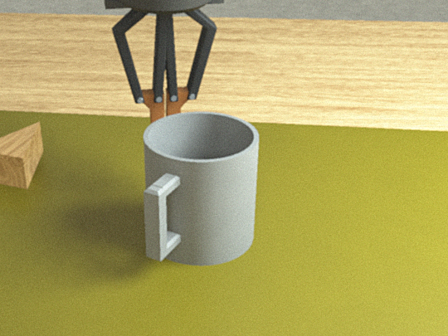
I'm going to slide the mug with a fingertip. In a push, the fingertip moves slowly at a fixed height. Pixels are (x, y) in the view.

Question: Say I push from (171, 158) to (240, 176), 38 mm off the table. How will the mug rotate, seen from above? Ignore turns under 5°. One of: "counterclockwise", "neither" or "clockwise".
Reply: clockwise
